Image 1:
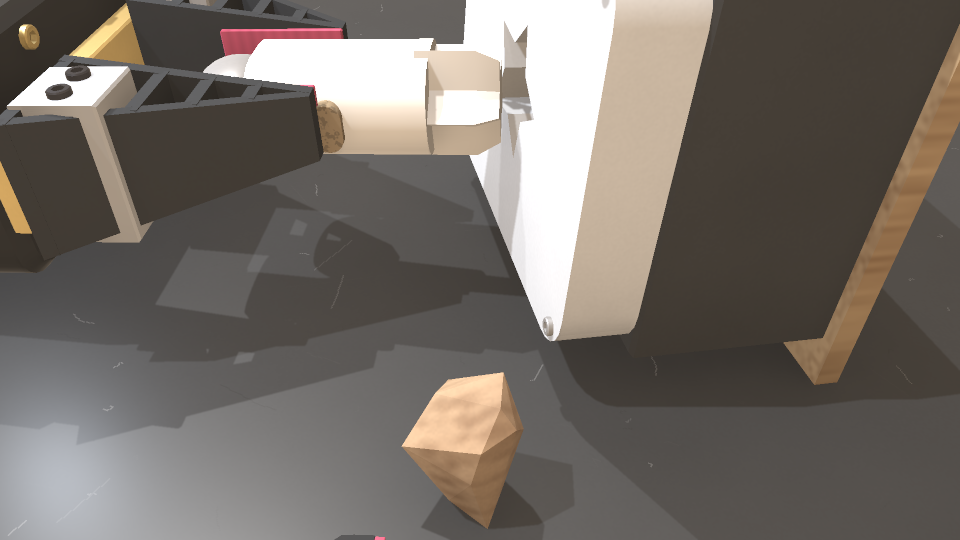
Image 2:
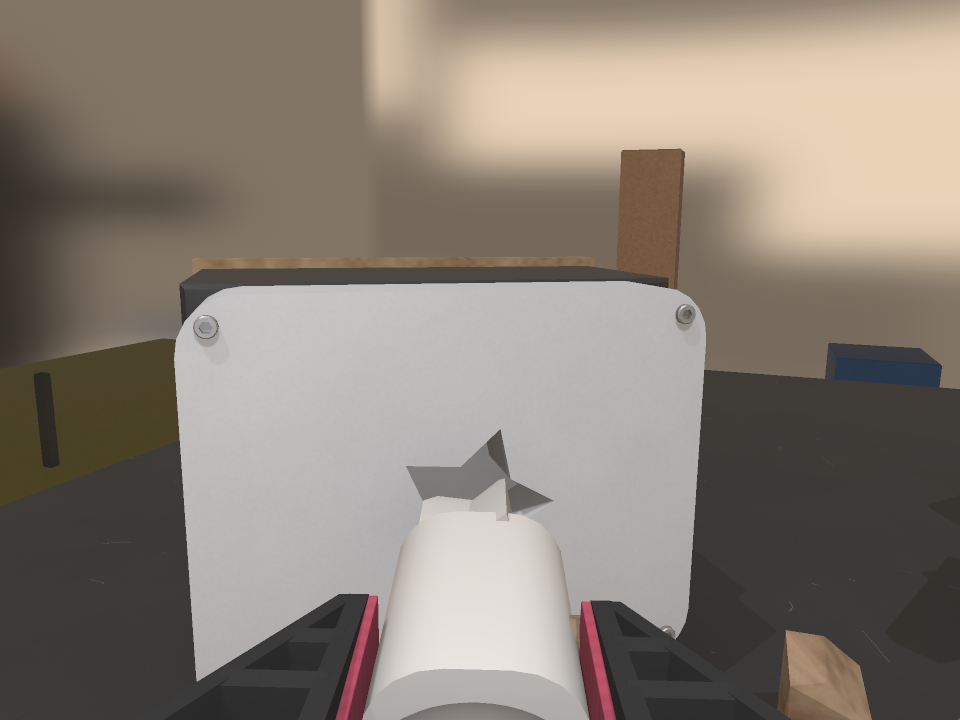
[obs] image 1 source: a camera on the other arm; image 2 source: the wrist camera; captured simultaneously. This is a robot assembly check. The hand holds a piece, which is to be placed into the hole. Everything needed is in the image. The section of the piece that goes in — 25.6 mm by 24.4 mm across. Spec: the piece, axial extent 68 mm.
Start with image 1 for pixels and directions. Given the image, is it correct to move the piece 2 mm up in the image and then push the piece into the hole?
Not yet. Tilt the piece's tail end 16.9° closer to the camera, pivoting on its tip. Then make that move, and push it straight in.
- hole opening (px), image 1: (514, 84)
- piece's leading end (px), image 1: (500, 96)
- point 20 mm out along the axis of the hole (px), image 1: (427, 87)
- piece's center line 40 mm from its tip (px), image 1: (327, 96)
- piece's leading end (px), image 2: (481, 525)
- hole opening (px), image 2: (474, 508)
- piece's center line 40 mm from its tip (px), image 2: (477, 664)
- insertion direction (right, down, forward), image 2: [-0.26, -0.18, 0.95]
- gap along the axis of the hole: 3 mm
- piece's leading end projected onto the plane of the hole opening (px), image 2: (477, 519)
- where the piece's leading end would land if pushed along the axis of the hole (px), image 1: (513, 96)
